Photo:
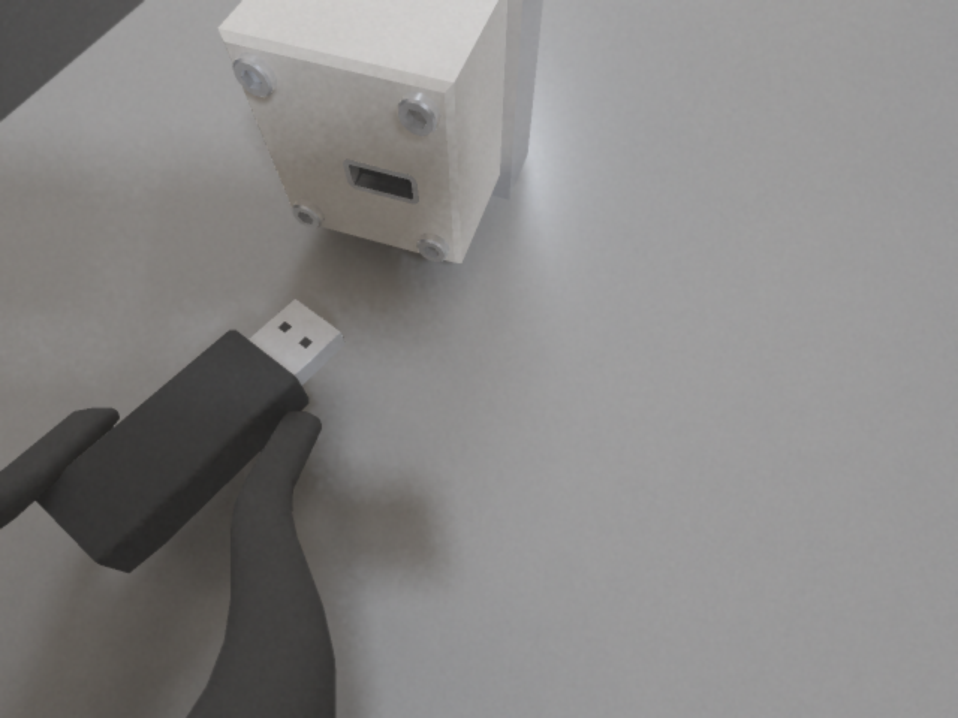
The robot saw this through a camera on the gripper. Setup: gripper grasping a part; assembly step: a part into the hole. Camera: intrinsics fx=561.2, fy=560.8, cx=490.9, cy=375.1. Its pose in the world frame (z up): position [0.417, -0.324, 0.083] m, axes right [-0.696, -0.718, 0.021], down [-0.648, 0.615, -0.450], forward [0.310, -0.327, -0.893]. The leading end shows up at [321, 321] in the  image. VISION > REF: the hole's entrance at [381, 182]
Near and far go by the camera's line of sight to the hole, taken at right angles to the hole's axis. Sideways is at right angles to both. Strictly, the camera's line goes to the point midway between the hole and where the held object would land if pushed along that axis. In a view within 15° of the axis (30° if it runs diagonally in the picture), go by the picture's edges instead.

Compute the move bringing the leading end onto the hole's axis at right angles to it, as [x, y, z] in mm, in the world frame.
[-2.5, -1.4, 10.8]

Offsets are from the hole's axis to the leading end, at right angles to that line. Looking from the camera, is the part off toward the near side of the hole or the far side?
Far side

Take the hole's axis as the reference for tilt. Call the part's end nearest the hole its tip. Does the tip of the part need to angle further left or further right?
Further left

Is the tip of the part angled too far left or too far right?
Too far right

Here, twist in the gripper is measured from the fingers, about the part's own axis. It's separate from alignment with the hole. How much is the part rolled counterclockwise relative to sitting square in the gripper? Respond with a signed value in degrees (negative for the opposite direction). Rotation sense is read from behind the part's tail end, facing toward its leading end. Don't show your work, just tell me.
-1

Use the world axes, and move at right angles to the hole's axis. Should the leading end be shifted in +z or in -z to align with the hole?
+z

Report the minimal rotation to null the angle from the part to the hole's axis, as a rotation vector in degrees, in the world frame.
[-1, -1, 20]

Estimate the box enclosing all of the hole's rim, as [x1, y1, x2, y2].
[348, 163, 413, 200]

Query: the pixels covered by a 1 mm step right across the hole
5.5

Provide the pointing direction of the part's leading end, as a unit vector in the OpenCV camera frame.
[0.60, -0.69, 0.39]

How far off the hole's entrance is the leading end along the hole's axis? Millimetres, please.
27 mm

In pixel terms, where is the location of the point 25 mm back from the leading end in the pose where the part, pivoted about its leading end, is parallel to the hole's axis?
[256, 440]

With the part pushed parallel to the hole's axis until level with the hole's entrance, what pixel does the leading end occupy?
[376, 218]
